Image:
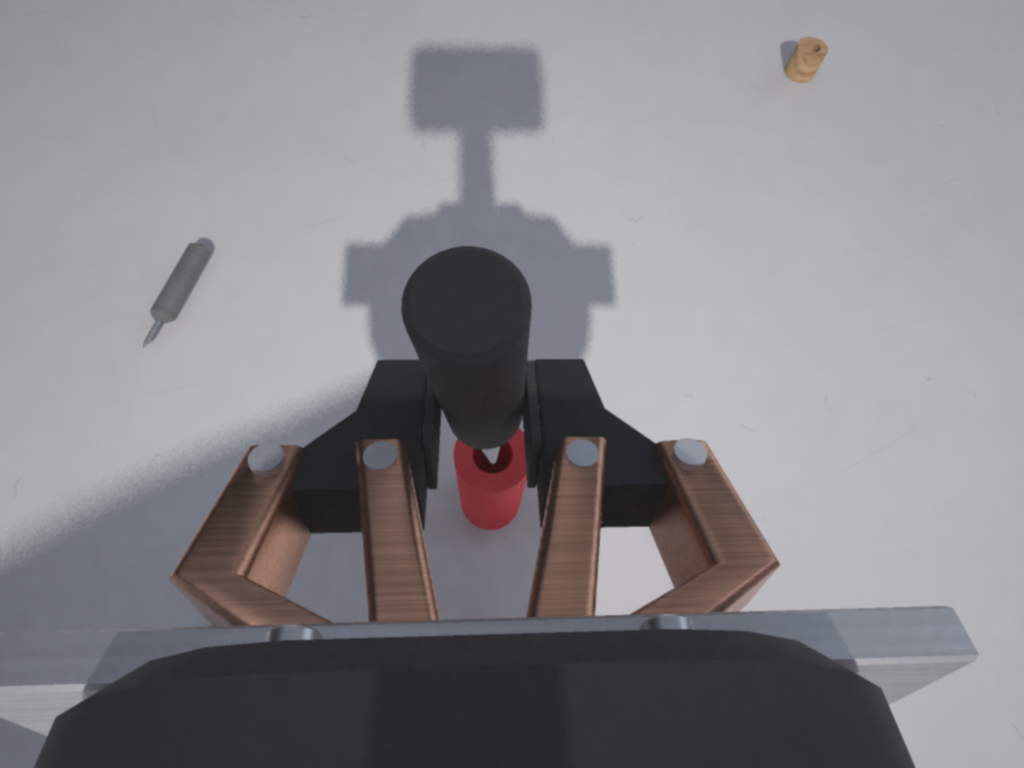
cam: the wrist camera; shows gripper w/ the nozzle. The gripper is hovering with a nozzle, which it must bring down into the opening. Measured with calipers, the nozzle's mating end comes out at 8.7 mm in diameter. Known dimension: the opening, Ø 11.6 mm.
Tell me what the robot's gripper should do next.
Swing the nozzle's tail end 2° to the right and 8° further from the camera, pivoting on its tip. Shift the nozzle 2.5 mm further from the camera. Then guide it straight in.
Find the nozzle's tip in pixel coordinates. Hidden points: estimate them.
[492, 460]
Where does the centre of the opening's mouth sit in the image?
[492, 453]
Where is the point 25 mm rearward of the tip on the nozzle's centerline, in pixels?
[490, 443]
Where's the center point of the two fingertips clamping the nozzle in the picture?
[481, 384]
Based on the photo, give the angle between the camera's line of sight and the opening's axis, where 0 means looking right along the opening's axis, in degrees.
18
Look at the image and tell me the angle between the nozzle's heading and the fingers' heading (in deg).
65
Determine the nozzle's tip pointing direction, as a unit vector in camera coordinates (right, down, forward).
[0.00, 0.29, 0.96]
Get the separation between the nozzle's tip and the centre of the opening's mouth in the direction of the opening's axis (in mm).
2.2
